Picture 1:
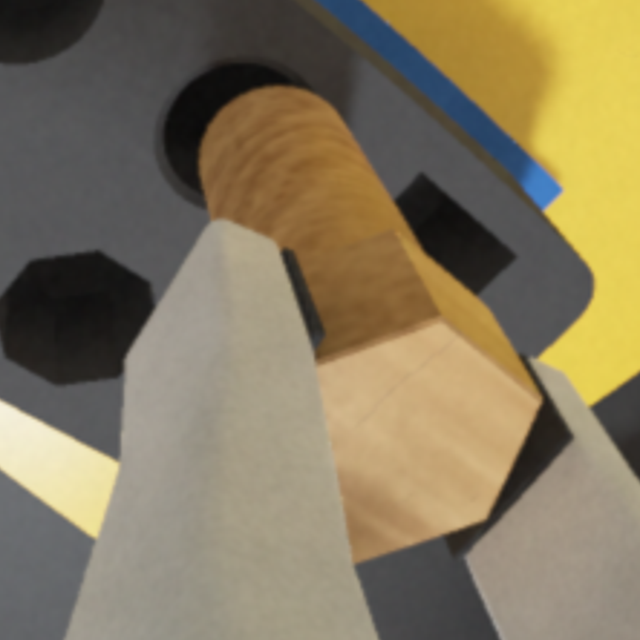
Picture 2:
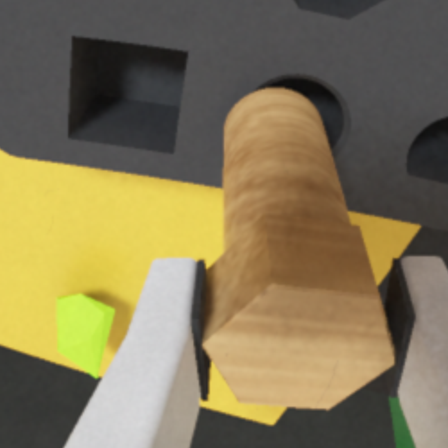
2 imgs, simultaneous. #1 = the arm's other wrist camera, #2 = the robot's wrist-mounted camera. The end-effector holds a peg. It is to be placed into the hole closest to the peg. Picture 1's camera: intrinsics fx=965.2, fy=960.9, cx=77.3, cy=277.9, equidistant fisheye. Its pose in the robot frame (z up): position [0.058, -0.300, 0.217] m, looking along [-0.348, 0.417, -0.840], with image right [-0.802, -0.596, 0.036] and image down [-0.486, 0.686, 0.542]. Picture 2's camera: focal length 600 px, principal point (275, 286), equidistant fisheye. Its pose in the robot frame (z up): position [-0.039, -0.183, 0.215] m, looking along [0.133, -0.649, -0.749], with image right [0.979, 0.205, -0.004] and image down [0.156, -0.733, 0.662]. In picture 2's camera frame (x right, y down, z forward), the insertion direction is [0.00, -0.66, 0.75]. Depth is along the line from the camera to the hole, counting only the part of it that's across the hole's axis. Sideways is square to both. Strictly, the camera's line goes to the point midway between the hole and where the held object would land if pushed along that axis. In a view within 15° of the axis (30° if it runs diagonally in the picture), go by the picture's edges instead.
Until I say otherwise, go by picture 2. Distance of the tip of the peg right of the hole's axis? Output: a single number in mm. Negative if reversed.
-7
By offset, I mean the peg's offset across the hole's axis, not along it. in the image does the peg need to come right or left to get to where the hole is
right
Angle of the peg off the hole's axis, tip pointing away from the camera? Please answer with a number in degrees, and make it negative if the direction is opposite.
-1
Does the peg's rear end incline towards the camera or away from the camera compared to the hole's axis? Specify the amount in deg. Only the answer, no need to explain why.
away, 1°
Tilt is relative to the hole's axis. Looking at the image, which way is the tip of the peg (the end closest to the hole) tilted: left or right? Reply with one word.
left
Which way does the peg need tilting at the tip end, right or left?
Right
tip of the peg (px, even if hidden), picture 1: (274, 155)
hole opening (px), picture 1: (240, 138)
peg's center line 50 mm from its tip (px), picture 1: (328, 287)
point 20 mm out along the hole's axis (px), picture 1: (261, 185)
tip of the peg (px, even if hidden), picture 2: (273, 130)
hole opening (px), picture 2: (295, 125)
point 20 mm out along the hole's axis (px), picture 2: (297, 157)
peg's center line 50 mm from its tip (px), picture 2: (287, 230)
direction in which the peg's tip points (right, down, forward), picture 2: [-0.07, -0.68, 0.73]
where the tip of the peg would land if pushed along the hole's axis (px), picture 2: (273, 126)
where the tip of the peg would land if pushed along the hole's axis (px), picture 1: (271, 149)
